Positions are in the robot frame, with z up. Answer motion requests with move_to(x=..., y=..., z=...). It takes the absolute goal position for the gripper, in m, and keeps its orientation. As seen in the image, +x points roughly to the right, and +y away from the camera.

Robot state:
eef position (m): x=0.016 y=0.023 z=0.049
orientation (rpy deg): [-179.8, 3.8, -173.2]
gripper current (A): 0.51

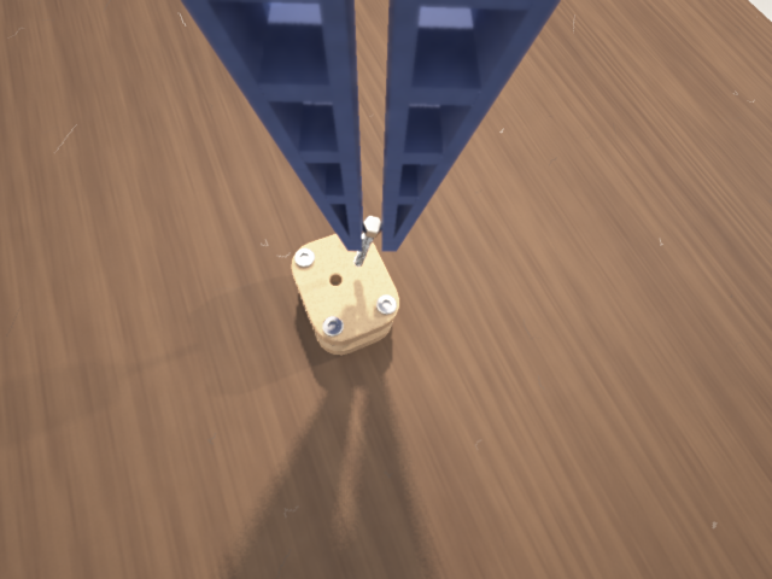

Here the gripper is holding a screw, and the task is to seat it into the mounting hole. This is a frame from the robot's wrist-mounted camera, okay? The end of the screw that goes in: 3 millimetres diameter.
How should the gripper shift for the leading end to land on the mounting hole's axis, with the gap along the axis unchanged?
move_to(x=0.009, y=0.019, z=0.049)
